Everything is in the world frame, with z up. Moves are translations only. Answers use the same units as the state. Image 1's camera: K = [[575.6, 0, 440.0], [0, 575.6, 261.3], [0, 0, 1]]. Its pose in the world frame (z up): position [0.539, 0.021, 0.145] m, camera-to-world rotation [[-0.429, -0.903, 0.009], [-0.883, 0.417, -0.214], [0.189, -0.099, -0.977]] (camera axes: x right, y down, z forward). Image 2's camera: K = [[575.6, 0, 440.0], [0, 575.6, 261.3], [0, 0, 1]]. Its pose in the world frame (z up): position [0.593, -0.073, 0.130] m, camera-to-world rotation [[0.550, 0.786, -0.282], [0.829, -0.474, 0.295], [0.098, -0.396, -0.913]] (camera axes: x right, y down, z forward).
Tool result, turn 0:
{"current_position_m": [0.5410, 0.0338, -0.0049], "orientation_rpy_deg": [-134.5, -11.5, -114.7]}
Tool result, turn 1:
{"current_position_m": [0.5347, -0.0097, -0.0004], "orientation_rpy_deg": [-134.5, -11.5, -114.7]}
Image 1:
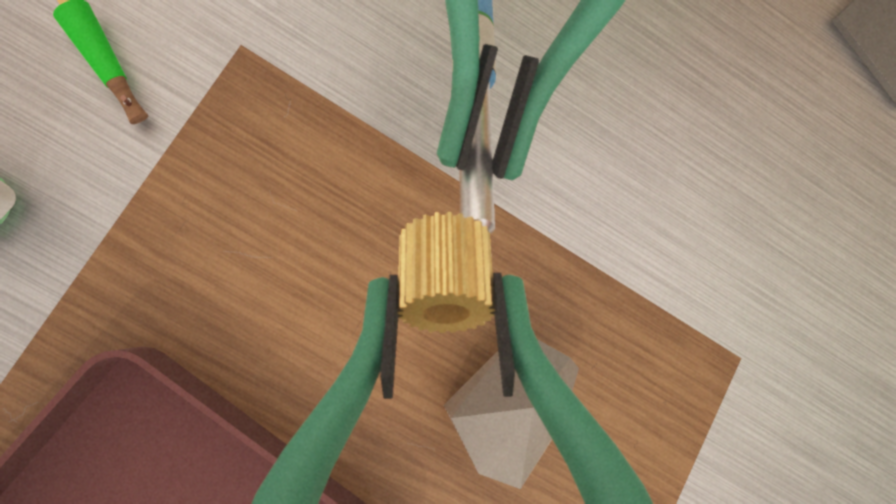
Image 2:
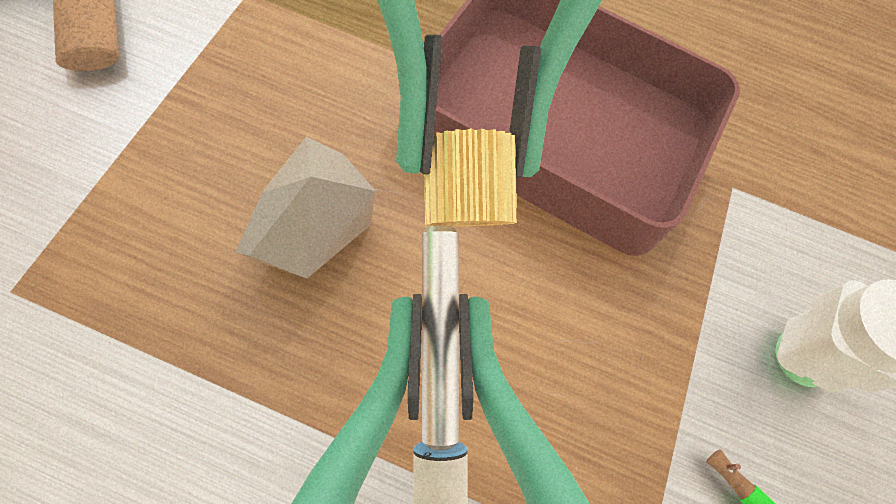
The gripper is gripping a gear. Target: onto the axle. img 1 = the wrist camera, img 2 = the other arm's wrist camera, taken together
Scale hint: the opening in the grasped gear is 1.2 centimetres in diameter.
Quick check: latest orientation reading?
[-134.5, -11.5, -114.7]
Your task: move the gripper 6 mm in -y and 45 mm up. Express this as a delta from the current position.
[0.0000, -0.0060, 0.0450]
